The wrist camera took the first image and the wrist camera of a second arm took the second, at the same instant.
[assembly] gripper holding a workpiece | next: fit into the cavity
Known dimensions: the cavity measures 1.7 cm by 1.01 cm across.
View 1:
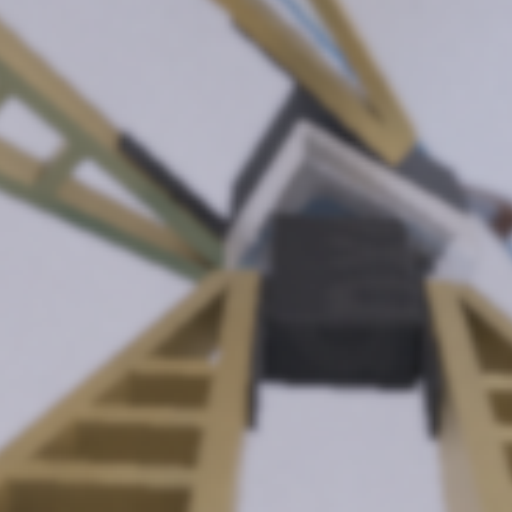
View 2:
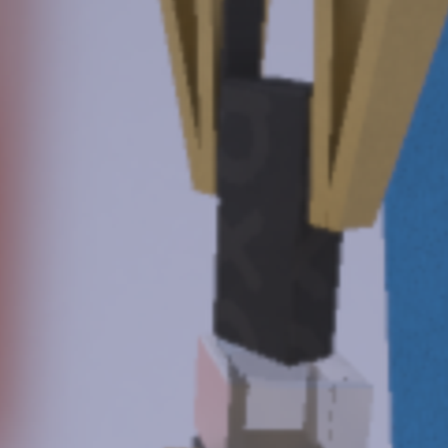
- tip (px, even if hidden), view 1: (338, 246)
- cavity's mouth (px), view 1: (355, 270)
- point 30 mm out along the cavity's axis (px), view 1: (373, 400)
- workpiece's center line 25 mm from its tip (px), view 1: (341, 338)
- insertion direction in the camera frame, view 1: [0.02, -0.42, 0.91]
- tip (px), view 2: (271, 347)
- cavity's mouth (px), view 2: (280, 356)
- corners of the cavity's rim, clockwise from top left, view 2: (226, 338), (306, 340), (340, 376), (252, 376)
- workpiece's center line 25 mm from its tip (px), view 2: (285, 121)
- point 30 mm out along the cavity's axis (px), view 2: (300, 90)
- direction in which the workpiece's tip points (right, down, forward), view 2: [-0.04, 0.90, 0.43]
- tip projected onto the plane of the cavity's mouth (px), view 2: (270, 364)
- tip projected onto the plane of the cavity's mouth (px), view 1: (337, 239)
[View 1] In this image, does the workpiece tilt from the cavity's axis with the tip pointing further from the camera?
yes
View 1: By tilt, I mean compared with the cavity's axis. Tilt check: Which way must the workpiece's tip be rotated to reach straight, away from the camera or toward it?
The tip must be rotated 3° toward the camera.
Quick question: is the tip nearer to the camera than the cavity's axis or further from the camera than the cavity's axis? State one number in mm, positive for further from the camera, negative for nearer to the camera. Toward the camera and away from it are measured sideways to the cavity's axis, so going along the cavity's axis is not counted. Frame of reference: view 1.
-4
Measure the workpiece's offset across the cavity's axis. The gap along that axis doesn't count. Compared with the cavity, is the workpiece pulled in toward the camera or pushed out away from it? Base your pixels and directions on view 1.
Pulled in
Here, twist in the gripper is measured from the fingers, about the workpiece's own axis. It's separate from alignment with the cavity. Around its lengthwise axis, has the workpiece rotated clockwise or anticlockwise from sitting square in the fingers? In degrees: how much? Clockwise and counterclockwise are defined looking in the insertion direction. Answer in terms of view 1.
0 degrees
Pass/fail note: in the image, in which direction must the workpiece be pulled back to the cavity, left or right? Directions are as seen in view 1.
Right
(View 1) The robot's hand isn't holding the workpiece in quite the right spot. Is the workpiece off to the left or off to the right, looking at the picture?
It's off to the left.
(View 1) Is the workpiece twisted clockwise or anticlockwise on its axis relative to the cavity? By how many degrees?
anticlockwise, 29 degrees
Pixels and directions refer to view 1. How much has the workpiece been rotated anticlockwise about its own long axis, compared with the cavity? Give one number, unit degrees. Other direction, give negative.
29
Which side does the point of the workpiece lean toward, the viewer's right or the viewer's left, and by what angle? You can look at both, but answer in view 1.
The viewer's right, 2°
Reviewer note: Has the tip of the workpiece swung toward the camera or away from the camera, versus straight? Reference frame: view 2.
The tip has swung 3° away from the camera.
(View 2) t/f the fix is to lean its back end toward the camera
false
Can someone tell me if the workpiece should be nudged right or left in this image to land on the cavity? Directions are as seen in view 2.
It should be nudged right.
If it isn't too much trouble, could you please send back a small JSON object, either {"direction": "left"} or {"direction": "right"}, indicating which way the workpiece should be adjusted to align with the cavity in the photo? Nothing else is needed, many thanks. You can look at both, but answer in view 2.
{"direction": "right"}
